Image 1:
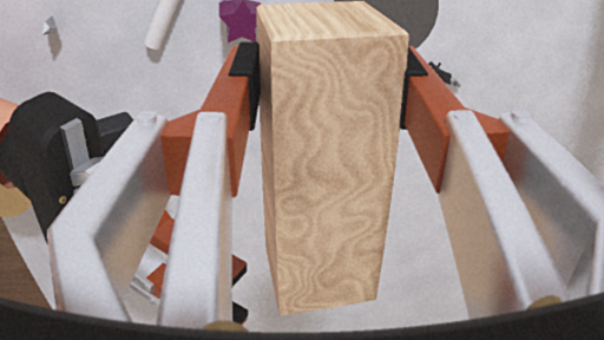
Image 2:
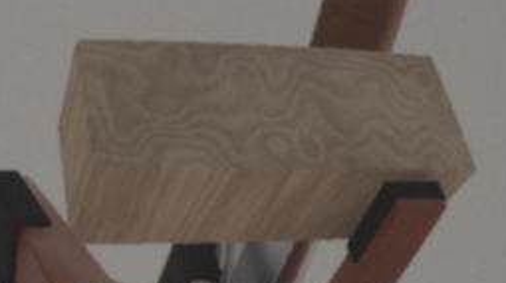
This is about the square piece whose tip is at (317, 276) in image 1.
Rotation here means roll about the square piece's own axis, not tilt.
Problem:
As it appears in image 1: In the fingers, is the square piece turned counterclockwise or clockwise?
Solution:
counterclockwise
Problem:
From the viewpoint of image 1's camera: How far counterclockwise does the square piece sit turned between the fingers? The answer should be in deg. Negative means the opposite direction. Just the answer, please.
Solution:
+10
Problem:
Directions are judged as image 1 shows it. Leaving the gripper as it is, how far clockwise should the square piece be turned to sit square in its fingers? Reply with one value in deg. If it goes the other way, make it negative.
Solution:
+10
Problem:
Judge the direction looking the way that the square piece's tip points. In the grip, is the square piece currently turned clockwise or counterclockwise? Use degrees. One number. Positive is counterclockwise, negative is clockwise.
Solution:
+10
